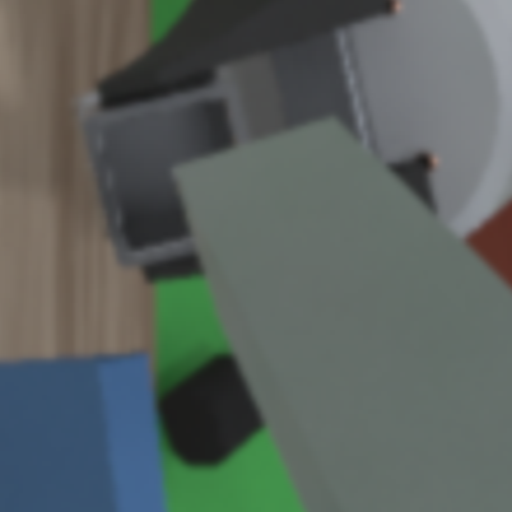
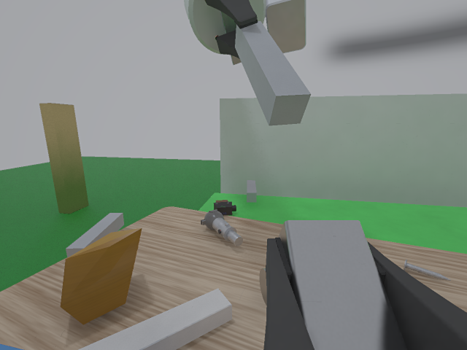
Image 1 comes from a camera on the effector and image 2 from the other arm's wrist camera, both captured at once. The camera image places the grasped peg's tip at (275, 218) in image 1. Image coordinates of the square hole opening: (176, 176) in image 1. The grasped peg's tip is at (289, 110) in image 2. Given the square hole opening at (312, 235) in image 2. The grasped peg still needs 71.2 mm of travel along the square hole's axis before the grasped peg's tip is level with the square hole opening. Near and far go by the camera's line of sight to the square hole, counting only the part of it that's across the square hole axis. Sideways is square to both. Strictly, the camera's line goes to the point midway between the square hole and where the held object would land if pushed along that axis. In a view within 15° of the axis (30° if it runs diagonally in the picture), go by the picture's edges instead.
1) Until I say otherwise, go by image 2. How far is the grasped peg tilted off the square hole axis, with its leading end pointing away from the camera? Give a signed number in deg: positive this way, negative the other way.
4

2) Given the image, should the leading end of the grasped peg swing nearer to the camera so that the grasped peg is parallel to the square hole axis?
Yes

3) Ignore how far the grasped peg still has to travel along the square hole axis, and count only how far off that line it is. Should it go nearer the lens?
No

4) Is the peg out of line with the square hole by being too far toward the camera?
Yes

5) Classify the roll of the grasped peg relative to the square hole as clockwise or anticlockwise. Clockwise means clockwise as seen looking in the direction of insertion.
Anticlockwise

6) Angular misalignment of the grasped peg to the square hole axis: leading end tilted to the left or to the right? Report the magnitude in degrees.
10° right

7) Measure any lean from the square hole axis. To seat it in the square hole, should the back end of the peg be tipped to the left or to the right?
right

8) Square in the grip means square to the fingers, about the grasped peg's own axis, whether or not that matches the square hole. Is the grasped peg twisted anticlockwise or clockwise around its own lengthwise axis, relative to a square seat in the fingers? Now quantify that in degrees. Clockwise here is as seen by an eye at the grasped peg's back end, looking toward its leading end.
17° anticlockwise

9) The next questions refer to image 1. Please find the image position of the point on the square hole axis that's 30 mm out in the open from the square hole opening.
(194, 195)

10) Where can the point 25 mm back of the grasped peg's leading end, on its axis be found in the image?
(324, 292)

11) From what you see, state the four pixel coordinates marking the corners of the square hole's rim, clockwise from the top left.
(98, 129), (224, 97), (255, 222), (129, 254)

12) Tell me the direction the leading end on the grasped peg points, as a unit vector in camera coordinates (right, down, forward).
[-0.05, -0.25, 0.97]

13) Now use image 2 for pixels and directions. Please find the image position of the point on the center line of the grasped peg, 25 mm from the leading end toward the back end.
(275, 86)

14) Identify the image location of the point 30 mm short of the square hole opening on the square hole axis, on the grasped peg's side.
(299, 174)

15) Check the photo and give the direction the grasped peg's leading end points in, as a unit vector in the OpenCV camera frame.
[0.19, 0.78, -0.60]

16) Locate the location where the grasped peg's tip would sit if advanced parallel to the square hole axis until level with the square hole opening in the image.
(317, 229)

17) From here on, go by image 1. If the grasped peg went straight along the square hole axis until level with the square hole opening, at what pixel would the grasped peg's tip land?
(209, 166)
